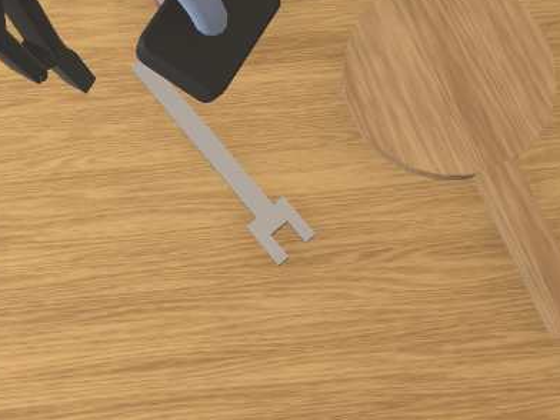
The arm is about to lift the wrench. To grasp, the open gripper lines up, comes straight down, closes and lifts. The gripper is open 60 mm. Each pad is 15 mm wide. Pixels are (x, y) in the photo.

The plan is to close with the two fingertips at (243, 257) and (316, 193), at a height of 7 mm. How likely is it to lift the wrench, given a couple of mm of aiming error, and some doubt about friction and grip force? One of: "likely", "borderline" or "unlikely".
borderline
